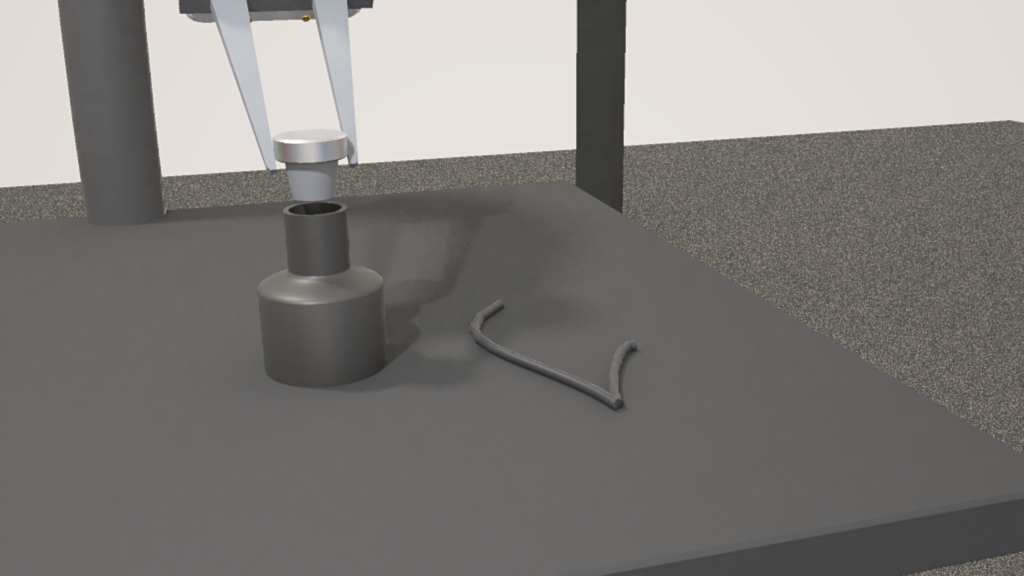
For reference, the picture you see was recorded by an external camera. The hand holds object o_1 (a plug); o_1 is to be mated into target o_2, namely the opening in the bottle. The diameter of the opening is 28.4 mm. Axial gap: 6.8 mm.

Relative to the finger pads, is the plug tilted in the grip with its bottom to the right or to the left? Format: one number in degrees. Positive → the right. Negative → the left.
0

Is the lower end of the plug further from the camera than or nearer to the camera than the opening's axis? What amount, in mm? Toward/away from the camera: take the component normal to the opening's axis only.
Can't tell exactly from this view: probably between 6.0 mm nearer and 5.0 mm further. I'd look again from closer, or from another side.

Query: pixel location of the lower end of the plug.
(314, 196)

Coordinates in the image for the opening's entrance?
(315, 208)

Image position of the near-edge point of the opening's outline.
(315, 214)

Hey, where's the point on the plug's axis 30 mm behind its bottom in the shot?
(310, 140)

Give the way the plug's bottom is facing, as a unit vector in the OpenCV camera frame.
[0.02, 0.95, 0.31]

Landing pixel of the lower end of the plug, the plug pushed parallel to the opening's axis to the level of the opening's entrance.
(315, 208)

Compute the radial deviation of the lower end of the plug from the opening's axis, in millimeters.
0.3 mm
